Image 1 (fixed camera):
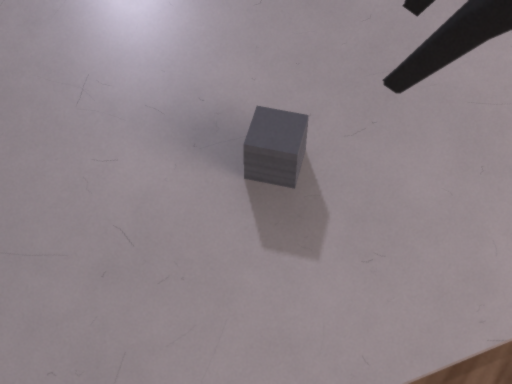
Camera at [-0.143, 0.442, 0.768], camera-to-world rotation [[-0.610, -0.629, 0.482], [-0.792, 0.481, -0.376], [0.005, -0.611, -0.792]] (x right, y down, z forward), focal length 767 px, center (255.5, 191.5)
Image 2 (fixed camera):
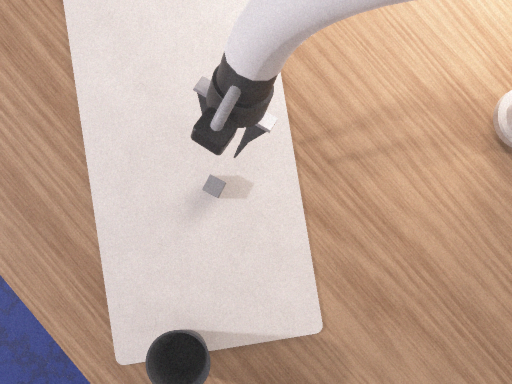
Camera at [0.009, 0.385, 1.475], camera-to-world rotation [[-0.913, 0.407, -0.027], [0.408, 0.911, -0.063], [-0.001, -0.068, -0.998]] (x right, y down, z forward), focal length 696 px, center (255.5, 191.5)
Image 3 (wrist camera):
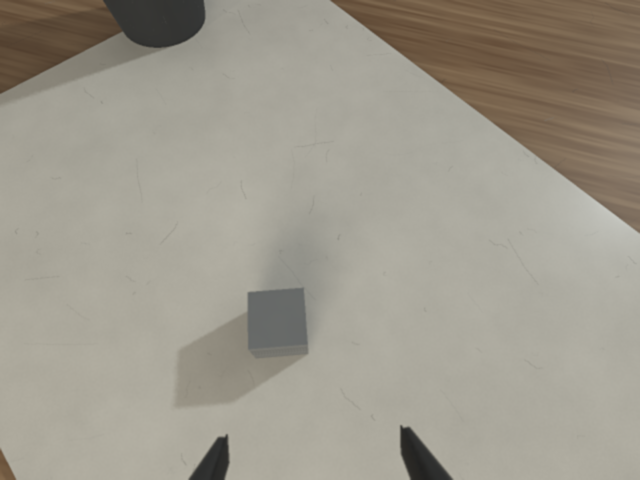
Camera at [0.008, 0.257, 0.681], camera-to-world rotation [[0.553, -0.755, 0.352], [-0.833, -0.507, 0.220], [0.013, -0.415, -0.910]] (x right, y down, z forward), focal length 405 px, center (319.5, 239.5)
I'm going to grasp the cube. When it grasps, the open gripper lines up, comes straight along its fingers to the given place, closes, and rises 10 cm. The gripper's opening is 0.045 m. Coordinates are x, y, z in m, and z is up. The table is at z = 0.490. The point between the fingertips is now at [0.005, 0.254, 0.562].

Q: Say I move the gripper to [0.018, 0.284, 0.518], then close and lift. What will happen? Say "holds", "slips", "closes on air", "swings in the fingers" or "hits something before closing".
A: closes on air

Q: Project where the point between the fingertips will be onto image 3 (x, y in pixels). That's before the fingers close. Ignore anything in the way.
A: [270, 359]

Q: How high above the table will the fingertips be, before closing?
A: 0.028 m
